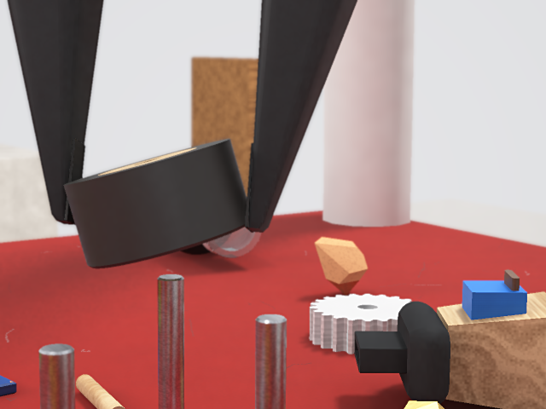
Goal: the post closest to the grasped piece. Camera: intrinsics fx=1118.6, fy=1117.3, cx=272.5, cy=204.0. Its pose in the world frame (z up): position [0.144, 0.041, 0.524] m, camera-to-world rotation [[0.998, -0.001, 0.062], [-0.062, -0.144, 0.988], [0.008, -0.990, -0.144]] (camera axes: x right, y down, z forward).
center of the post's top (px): [170, 276]
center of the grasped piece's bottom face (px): [171, 243]
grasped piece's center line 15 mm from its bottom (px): [154, 186]
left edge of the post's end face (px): [159, 276]
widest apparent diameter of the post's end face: 23 px
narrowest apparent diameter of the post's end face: 5 px
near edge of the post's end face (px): [170, 279]
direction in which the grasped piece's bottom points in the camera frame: [0.26, 0.96, 0.10]
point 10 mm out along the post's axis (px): [170, 237]
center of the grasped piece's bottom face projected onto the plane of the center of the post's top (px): [171, 275]
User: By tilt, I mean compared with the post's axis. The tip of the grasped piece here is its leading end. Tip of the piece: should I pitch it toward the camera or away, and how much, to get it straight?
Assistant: Away, 4.0°
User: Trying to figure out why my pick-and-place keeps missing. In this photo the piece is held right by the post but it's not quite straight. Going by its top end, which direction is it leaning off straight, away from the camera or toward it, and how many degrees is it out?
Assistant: Away from the camera, 4.0°
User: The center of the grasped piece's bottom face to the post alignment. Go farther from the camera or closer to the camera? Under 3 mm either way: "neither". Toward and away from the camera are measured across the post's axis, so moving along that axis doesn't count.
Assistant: neither
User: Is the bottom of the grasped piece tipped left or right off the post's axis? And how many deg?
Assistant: 15.5° right
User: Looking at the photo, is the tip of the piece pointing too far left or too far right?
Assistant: It's pointing too far right.
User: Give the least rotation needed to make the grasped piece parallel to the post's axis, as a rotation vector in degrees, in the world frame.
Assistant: [3, 16, 0]
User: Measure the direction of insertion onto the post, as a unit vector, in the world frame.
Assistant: [0.00, 0.00, -1.00]
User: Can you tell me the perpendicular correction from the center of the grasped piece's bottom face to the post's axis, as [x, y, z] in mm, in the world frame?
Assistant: [-0.1, -1.3, 0.0]
